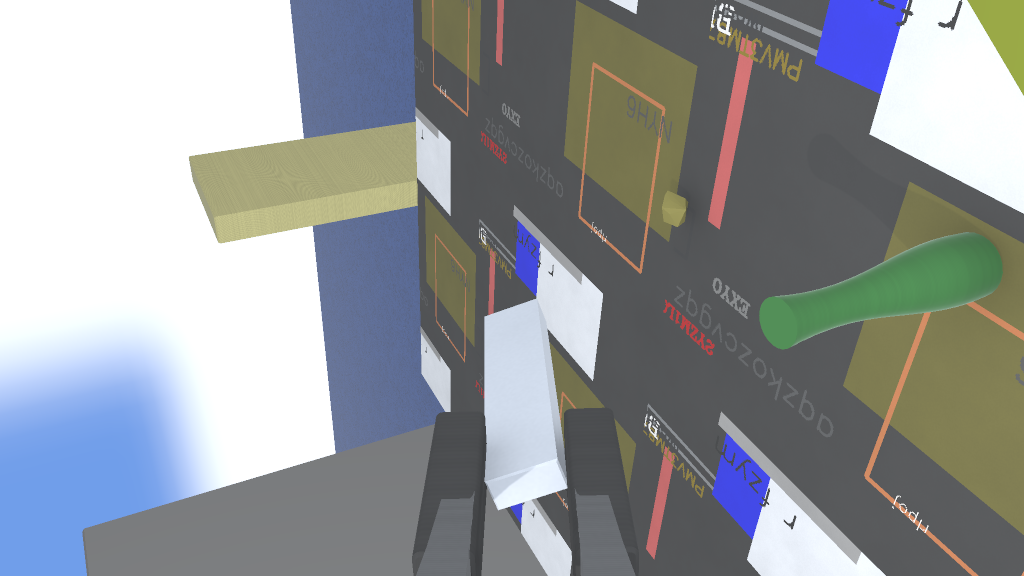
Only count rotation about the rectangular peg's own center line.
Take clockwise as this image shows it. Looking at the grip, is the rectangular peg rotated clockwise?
No
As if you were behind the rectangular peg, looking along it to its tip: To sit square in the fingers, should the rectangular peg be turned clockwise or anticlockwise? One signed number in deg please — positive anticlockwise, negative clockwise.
-18
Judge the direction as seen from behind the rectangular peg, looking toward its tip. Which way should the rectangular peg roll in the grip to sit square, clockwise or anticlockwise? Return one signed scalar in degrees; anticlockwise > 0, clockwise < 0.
-18
